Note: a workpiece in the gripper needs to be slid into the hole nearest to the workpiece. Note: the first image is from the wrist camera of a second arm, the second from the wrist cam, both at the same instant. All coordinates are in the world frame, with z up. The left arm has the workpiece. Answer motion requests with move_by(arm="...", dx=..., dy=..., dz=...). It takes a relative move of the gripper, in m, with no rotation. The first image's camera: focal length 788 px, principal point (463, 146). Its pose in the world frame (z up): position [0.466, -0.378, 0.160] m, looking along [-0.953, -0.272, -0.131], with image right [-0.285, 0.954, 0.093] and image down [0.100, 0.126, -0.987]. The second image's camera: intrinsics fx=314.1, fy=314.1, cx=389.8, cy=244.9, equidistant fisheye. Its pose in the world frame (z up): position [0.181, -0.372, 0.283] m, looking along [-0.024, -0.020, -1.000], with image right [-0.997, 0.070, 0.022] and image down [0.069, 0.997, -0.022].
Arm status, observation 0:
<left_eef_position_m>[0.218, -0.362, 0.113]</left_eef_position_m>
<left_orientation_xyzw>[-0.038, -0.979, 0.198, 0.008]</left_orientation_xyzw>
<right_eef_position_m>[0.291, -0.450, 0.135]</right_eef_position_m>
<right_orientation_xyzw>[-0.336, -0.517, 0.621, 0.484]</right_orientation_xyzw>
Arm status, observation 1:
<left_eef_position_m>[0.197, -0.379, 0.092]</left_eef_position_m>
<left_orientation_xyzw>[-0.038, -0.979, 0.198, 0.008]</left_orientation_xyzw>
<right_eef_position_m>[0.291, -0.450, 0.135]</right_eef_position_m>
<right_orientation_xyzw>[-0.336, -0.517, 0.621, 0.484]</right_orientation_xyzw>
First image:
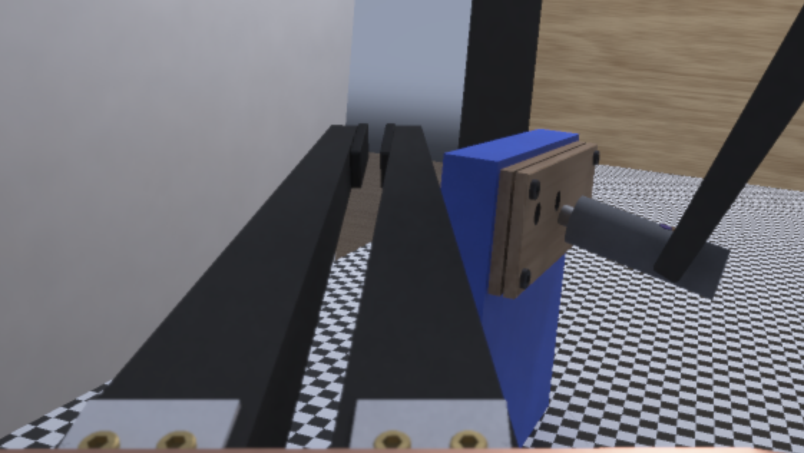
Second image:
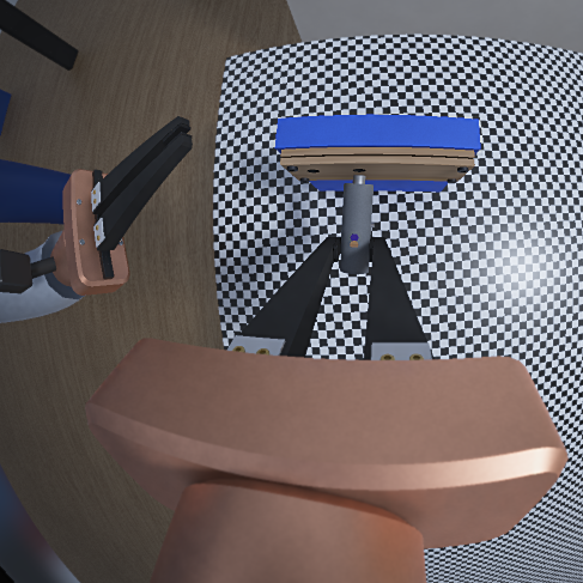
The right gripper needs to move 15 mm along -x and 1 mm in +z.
move_by(arm="right", dx=-0.015, dy=0.000, dz=0.001)
